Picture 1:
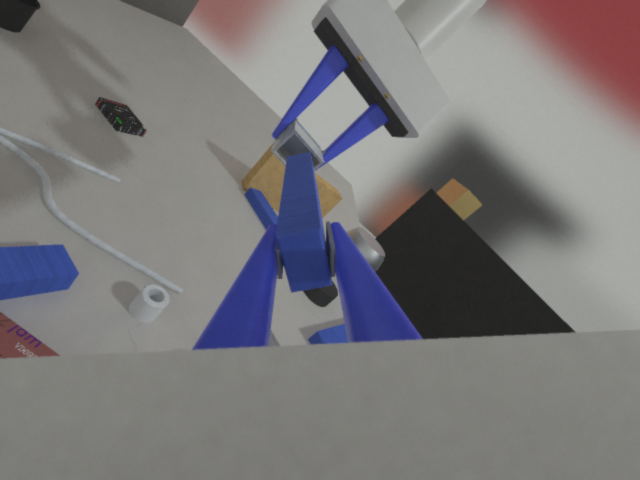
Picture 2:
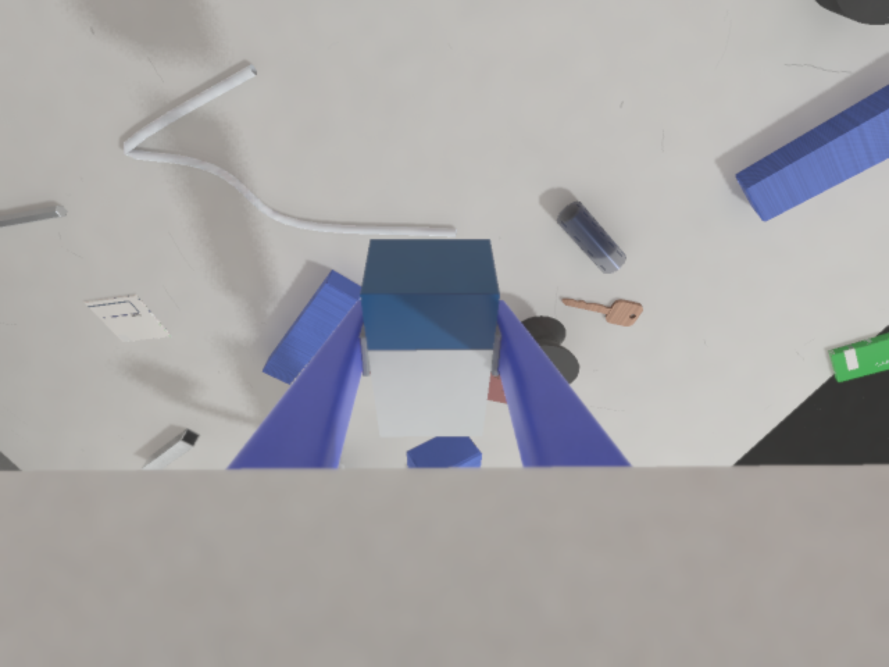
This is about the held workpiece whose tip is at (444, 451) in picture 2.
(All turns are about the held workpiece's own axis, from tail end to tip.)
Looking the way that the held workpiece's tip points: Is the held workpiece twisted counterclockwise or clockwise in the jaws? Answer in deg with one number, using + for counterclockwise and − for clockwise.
10
